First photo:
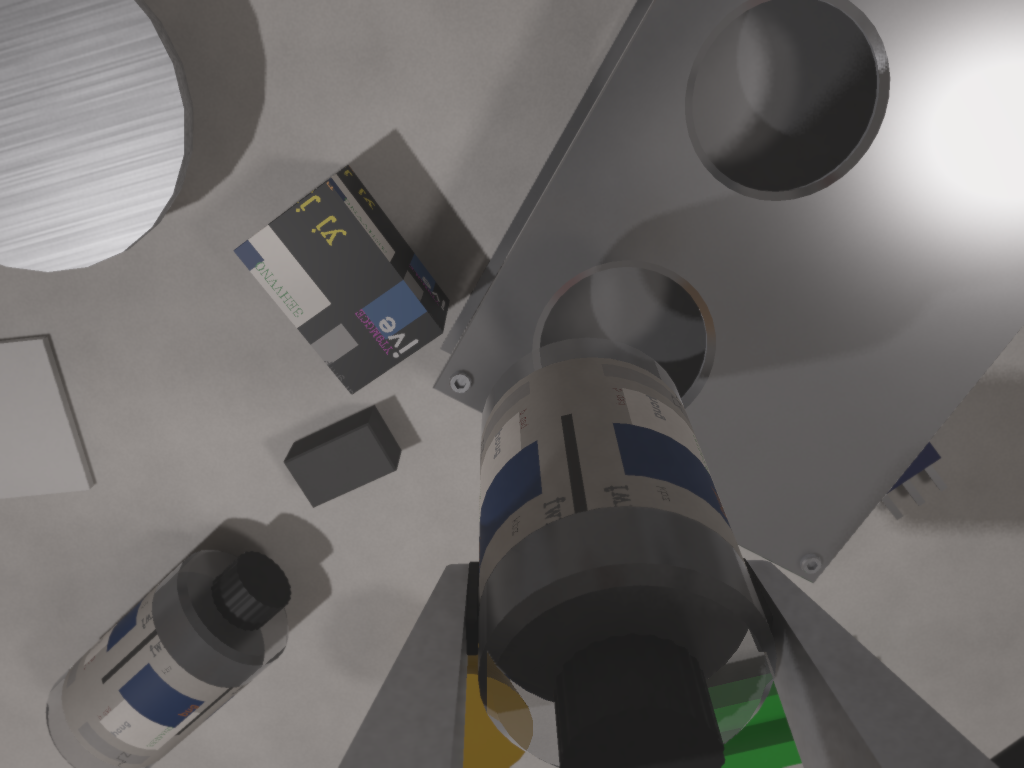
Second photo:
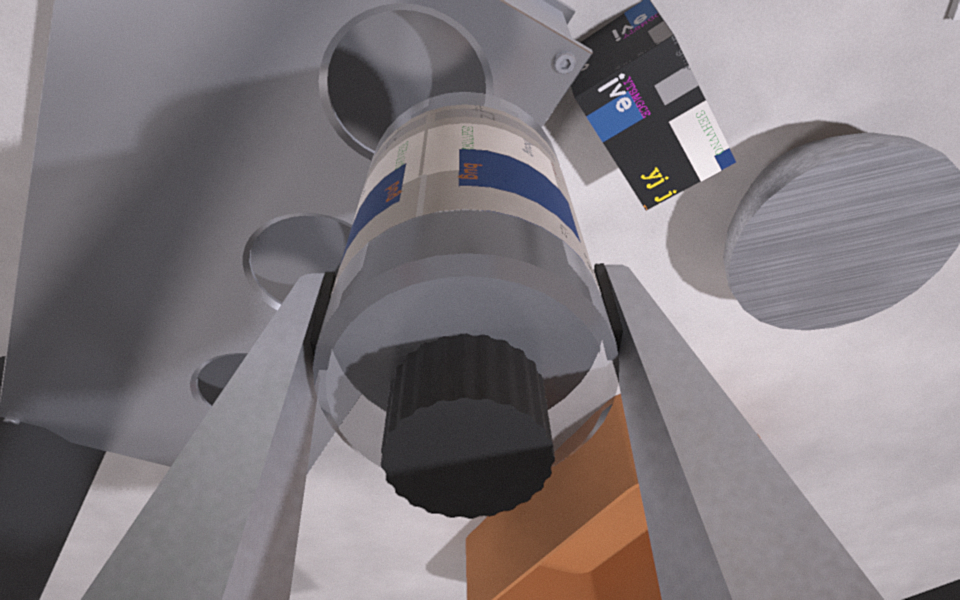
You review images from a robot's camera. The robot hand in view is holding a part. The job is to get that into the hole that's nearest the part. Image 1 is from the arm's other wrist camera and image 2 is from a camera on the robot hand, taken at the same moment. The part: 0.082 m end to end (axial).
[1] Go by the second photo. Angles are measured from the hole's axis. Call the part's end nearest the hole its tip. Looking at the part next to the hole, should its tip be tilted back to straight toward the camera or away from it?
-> Its tip should be tilted back toward the camera.

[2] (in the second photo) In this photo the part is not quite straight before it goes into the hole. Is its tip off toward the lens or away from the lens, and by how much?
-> Away from the lens, 8.0°

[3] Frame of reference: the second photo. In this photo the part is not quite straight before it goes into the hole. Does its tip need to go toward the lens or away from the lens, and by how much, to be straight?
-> Toward the lens, 8.0°

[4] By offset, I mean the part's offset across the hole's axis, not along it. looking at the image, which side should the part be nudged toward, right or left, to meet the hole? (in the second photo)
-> left
